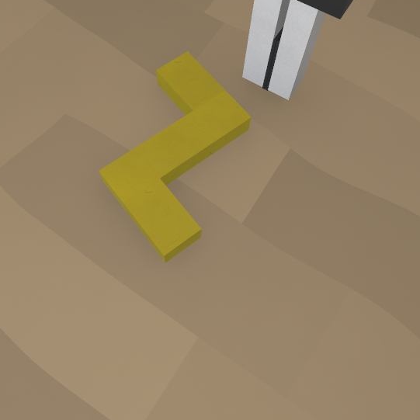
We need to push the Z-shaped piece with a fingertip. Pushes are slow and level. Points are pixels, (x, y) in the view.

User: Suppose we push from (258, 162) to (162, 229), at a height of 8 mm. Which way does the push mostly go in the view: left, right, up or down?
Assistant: left

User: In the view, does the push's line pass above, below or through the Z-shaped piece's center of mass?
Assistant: Below it

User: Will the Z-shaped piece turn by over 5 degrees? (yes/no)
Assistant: yes
